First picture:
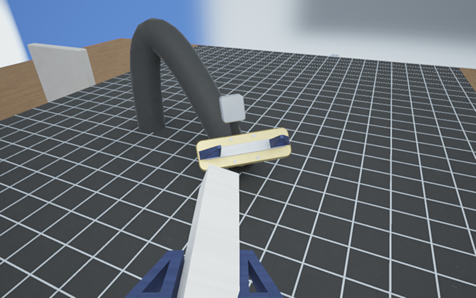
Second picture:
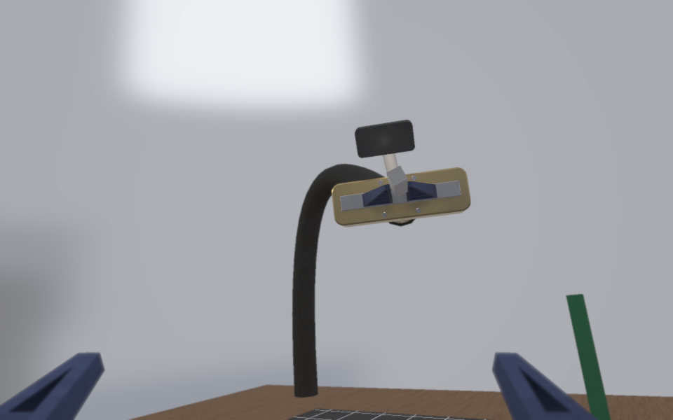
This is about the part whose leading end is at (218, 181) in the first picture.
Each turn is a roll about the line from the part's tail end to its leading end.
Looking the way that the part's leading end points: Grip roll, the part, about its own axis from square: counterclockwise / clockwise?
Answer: Clockwise
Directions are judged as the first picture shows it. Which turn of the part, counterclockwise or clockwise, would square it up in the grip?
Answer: Counterclockwise
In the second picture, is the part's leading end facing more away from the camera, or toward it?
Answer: Toward
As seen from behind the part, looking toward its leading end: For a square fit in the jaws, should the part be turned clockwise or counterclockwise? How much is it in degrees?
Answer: Counterclockwise, 21 deg
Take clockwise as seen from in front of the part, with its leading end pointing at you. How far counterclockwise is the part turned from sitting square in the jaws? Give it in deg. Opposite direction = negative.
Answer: +21
